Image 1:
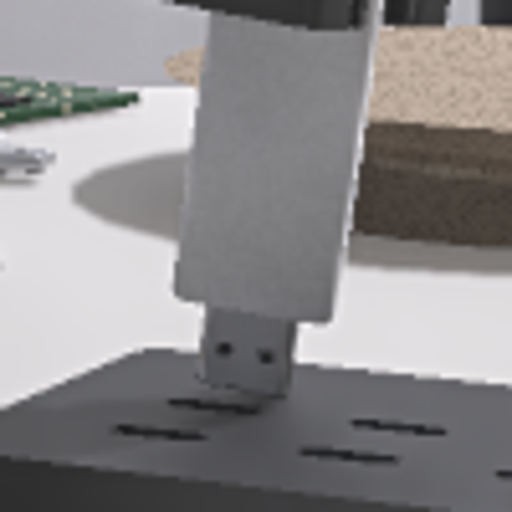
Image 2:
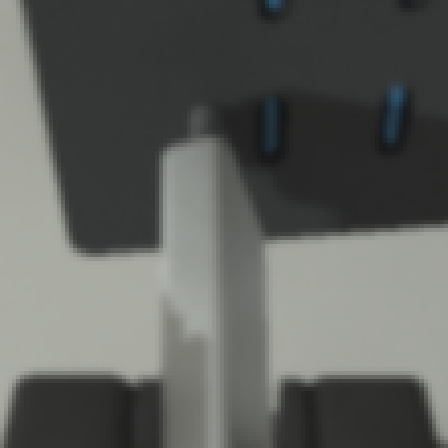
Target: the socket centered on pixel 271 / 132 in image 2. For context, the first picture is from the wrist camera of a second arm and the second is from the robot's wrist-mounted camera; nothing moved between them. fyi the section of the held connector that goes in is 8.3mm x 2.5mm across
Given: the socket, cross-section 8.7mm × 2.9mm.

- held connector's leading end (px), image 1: (242, 388)
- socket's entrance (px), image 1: (213, 406)
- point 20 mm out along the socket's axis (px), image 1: (214, 169)
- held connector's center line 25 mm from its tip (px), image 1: (283, 96)
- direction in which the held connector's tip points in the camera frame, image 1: [-0.16, 0.94, 0.31]
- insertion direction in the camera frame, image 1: [-0.03, 0.94, 0.35]
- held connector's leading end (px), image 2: (216, 139)
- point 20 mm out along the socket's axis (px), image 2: (296, 323)
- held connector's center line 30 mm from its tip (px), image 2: (218, 418)
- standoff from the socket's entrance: 0.6 mm
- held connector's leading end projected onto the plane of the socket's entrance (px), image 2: (215, 134)
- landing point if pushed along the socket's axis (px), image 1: (242, 395)

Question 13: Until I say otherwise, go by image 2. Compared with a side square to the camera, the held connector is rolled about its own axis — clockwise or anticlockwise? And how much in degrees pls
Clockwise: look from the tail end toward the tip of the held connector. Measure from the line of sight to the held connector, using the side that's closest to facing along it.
anticlockwise, 16°

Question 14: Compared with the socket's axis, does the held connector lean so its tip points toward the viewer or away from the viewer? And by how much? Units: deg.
away, 7°

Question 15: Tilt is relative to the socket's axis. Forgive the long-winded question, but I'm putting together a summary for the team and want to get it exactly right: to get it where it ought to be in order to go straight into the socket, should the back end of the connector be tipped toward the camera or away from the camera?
Away

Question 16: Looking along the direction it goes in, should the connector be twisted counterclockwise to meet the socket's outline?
No.

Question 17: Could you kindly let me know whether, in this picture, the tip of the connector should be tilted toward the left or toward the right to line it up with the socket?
The tip should be tilted toward the left.

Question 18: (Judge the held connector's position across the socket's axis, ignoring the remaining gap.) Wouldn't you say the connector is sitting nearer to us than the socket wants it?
Yes

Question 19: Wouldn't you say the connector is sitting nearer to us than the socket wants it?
Yes
